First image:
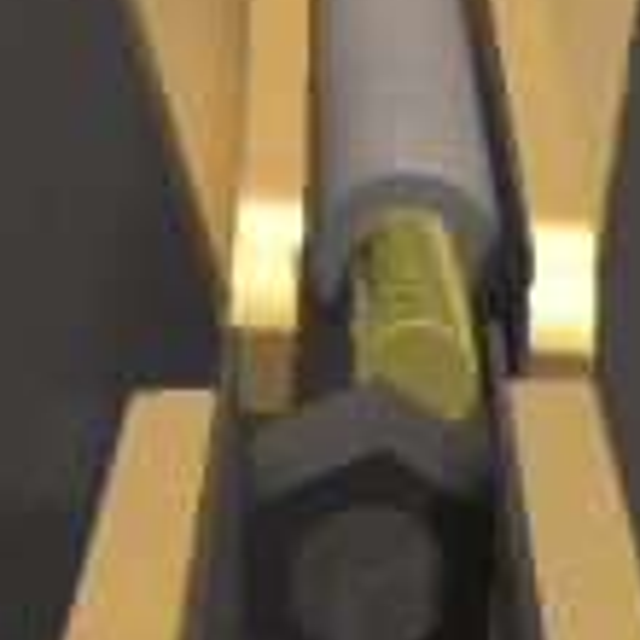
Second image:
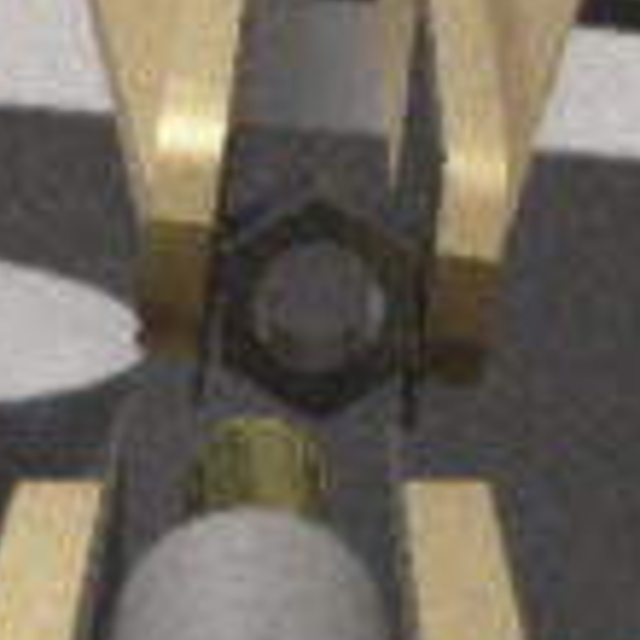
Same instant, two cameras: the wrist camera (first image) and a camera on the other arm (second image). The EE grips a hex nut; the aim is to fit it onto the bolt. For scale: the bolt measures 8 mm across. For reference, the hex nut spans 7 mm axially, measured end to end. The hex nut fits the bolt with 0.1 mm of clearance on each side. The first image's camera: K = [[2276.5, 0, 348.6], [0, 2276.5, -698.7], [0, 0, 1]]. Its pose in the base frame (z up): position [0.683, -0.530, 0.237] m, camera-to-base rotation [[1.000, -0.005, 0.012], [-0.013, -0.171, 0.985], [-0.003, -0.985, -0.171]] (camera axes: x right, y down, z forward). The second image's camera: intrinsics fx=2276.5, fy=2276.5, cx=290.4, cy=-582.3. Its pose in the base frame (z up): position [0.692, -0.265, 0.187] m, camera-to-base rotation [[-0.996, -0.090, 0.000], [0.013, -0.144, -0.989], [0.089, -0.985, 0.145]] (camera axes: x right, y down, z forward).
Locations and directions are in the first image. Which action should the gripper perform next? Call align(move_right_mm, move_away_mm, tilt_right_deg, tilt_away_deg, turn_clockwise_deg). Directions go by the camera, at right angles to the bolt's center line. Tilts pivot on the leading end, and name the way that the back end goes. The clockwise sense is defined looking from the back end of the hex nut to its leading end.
align(3.2, 3.2, 1, -4, 0)
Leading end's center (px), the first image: (367, 499)
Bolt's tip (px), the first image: (416, 383)
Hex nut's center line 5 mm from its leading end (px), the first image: (368, 559)
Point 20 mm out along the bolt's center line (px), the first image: (431, 569)
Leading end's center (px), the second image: (317, 308)
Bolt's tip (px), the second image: (256, 483)
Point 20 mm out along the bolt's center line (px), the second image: (260, 340)
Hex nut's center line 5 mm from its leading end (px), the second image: (316, 284)
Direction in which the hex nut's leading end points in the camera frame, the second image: [0.00, -0.07, -1.00]
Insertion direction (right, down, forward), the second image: [0.00, 0.00, -1.00]
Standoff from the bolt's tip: 18.5 mm
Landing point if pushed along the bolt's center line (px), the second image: (321, 436)
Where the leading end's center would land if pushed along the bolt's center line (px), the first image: (361, 336)
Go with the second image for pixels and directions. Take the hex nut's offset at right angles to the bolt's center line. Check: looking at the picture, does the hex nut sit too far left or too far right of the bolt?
Too far right
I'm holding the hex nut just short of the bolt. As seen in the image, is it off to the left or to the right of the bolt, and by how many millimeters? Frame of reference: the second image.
To the right, 3.7 mm
